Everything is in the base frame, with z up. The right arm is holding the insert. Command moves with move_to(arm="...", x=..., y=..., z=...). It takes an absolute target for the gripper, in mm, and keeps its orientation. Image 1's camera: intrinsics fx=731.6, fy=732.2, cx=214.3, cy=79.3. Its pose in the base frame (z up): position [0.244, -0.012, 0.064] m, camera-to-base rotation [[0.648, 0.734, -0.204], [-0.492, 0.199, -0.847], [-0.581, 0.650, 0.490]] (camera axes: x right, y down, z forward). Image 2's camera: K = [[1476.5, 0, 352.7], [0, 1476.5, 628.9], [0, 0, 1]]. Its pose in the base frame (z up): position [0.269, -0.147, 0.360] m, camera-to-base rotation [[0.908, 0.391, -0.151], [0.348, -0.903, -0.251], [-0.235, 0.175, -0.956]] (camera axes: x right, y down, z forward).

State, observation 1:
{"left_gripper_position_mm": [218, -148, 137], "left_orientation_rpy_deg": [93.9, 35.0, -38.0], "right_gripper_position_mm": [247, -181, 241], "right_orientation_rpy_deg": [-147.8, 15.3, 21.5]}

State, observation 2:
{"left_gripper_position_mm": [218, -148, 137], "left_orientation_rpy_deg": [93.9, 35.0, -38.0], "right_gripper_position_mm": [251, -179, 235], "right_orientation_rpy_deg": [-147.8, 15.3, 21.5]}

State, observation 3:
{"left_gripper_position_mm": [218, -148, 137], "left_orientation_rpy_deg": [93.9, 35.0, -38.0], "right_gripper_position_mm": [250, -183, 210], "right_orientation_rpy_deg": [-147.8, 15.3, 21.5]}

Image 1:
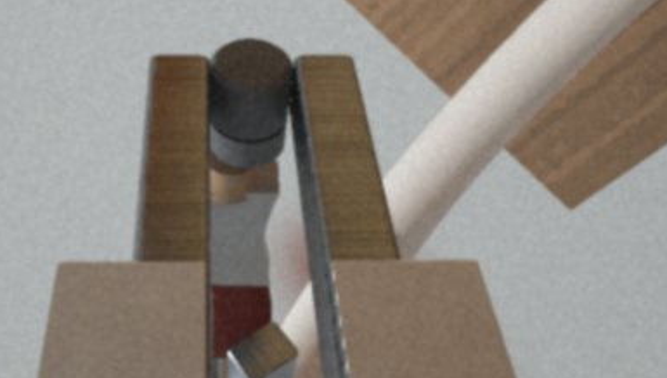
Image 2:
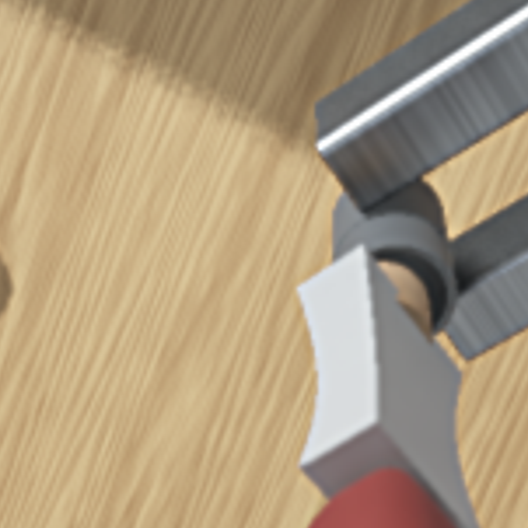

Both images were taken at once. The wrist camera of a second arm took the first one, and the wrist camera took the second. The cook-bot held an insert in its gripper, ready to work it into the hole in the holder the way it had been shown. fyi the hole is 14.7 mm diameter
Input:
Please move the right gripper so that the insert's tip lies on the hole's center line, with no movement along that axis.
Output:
move_to(arm="right", x=253, y=-184, z=208)
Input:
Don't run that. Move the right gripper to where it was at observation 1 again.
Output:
move_to(arm="right", x=247, y=-181, z=241)
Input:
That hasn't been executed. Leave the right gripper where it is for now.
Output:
move_to(arm="right", x=250, y=-183, z=210)
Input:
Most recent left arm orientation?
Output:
[93.9, 35.0, -38.0]
